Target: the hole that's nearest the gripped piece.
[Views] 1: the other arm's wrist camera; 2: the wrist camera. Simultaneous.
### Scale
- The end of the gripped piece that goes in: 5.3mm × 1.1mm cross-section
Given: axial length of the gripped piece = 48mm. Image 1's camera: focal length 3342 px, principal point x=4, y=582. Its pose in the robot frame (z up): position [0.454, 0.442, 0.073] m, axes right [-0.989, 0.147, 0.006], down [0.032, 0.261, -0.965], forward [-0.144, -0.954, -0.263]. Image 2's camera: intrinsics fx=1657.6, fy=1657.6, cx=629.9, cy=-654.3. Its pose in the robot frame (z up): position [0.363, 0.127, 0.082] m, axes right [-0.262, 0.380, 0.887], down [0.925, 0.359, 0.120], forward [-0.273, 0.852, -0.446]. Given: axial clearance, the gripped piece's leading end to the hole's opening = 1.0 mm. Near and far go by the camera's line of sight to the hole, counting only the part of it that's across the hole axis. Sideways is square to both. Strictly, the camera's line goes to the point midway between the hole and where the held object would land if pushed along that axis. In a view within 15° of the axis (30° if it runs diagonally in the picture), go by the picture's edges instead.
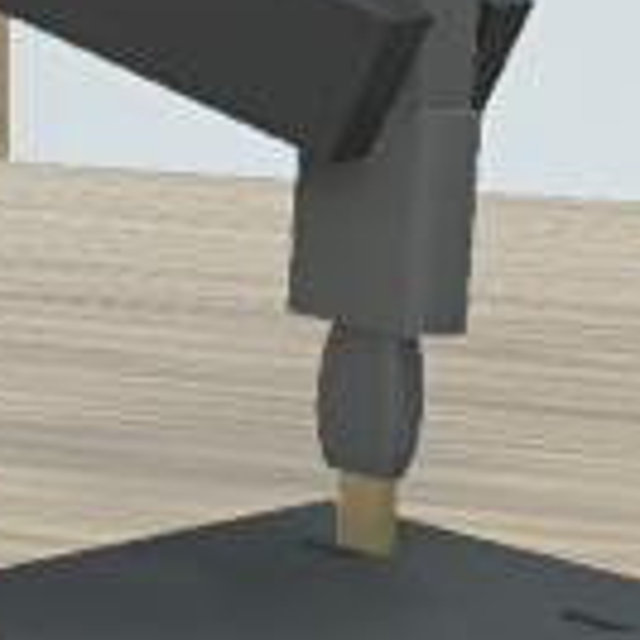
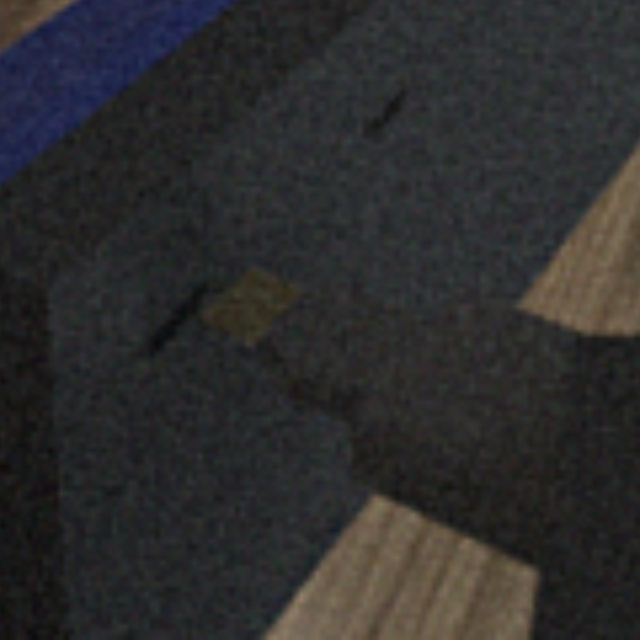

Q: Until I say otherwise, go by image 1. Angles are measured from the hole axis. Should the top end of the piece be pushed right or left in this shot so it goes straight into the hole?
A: Left.

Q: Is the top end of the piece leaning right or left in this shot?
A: Right.

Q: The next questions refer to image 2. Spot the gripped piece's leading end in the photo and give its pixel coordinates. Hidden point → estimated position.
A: x=225, y=298

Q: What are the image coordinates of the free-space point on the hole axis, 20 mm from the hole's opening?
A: x=433, y=451

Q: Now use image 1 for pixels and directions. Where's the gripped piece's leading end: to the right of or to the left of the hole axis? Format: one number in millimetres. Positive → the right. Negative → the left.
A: +2.2

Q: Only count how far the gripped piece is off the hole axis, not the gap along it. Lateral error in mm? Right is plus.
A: 2.2 mm

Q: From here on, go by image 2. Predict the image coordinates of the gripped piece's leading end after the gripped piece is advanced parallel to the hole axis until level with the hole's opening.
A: x=214, y=293

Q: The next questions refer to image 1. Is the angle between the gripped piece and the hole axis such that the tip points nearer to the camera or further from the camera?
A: Nearer

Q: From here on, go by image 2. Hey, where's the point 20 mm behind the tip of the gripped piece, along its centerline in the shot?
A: x=479, y=408

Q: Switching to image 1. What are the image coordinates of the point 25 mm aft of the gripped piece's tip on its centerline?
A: x=385, y=173

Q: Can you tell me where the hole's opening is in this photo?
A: x=326, y=549

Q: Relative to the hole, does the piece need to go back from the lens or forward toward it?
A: Back from the lens, 3.0 mm.

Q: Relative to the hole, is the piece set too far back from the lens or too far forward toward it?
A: Too far forward toward the lens, 3.0 mm.

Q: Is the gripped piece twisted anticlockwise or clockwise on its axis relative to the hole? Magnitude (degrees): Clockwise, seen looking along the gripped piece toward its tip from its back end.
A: Hard to tell from this view: probably between 16.0° clockwise and 13.0° anticlockwise. A closer look or another angle would help.

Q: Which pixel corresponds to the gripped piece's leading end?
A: x=359, y=547

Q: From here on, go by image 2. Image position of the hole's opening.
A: x=175, y=322

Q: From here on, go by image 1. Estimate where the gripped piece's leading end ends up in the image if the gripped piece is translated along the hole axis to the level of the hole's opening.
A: x=359, y=561

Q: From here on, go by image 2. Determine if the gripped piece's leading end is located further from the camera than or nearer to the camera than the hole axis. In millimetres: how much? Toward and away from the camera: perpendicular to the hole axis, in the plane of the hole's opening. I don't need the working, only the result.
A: Further, 2.8 mm

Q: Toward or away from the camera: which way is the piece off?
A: Away from the camera

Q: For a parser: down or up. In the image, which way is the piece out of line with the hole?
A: up
